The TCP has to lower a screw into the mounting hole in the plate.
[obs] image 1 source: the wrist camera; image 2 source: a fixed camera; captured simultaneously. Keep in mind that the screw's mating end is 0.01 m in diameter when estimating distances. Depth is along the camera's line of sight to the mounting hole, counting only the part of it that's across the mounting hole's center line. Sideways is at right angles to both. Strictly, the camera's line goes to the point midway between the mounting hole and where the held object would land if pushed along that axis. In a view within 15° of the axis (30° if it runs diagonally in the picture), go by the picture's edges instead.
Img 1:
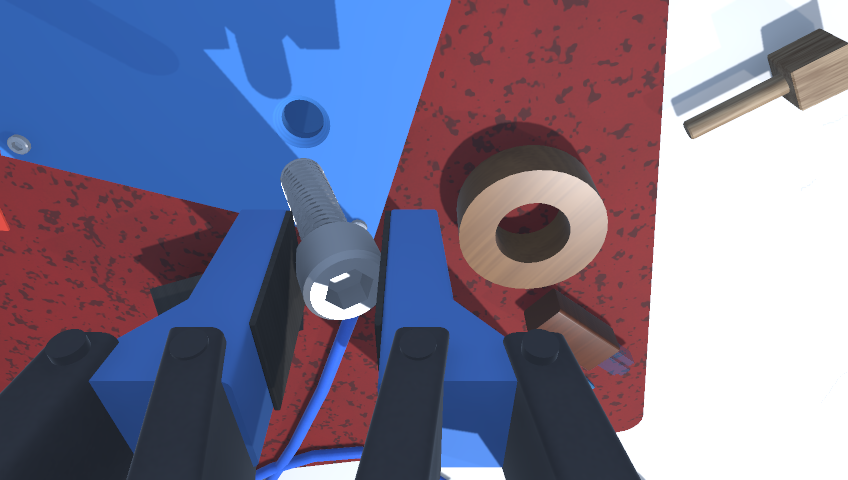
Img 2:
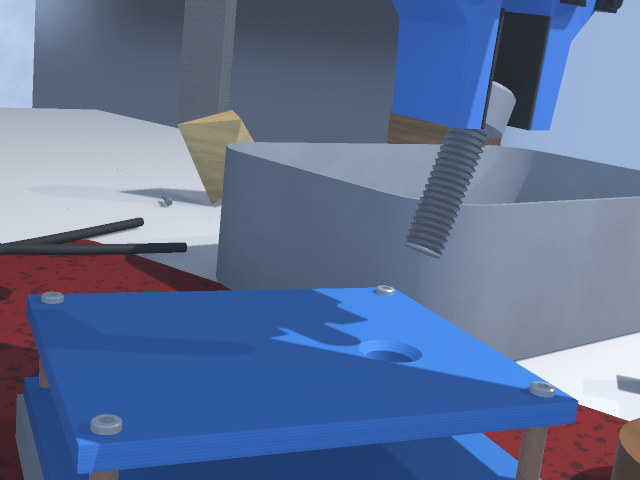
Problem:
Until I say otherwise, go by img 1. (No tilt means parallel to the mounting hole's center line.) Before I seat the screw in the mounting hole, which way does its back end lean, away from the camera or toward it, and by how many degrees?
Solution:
Toward the camera, by 10 degrees.
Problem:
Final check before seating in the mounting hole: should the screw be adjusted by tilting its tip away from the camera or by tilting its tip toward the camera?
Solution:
It should be adjusted by tilting its tip 10° toward the camera.
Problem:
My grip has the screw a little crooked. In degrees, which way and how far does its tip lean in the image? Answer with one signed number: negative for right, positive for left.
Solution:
19°
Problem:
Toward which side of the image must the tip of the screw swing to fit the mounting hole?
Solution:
Right
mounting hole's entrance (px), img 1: (301, 122)
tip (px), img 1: (301, 176)
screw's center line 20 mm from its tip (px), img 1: (321, 223)
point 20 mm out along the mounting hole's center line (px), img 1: (285, 160)
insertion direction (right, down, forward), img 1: [0.00, -0.59, 0.81]
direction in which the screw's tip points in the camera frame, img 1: [-0.37, -0.54, 0.76]
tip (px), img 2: (421, 251)
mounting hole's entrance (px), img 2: (390, 350)
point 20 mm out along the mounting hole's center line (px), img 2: (400, 268)
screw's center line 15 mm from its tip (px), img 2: (444, 191)
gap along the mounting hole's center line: 24.3 mm
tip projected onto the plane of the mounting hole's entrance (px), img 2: (408, 350)
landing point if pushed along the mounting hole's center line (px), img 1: (318, 129)
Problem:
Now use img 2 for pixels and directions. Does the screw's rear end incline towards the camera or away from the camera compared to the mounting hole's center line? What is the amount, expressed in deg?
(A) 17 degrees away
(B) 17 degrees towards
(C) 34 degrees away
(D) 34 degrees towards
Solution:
A
